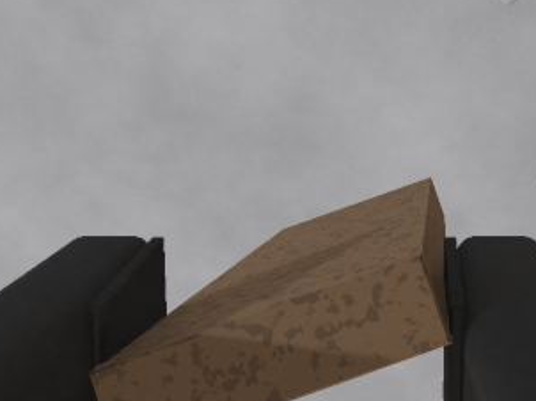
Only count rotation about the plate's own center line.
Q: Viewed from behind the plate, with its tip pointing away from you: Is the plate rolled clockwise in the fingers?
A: no
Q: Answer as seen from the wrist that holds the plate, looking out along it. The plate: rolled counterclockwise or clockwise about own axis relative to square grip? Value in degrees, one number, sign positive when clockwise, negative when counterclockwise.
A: -19
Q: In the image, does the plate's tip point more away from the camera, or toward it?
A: away
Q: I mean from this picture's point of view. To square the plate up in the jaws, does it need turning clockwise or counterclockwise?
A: clockwise
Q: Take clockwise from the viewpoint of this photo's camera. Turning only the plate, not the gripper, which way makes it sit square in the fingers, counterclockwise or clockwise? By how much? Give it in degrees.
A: 19° clockwise
